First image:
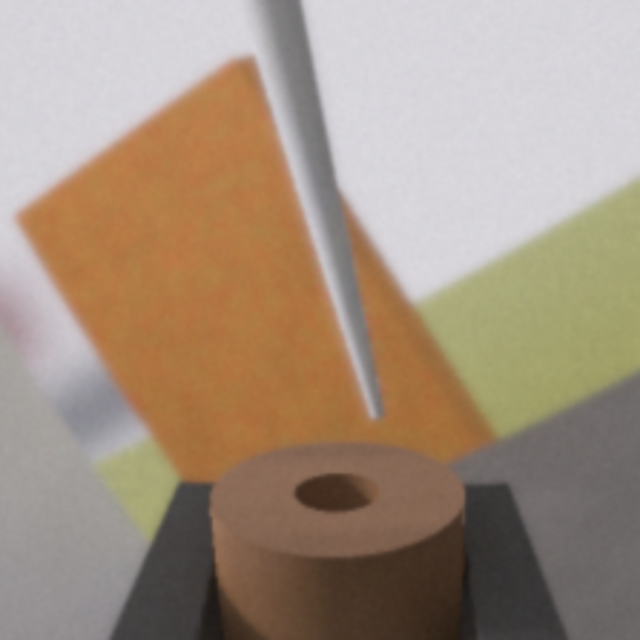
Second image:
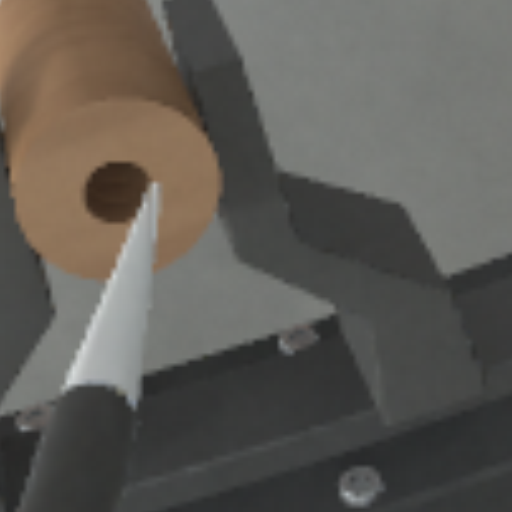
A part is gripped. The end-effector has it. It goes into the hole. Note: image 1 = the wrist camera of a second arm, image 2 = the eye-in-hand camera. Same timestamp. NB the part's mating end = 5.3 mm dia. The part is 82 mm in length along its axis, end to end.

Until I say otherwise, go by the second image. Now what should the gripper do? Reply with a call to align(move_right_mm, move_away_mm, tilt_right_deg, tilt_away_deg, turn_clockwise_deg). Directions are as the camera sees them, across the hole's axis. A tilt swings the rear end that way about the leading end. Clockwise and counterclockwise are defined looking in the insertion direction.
align(-3.3, 2.2, 13, 8, 0)
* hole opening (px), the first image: (337, 491)
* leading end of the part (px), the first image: (378, 417)
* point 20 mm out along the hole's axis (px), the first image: (329, 231)
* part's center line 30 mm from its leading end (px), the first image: (278, 32)
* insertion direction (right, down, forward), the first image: [0.02, 1.00, 0.05]
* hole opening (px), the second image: (118, 192)
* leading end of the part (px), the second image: (155, 188)
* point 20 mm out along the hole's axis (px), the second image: (152, 308)
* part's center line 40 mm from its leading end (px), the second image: (90, 434)
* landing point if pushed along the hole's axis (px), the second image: (146, 161)
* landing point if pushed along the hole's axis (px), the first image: (379, 478)
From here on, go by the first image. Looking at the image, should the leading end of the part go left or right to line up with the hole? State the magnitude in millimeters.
left, 3 mm
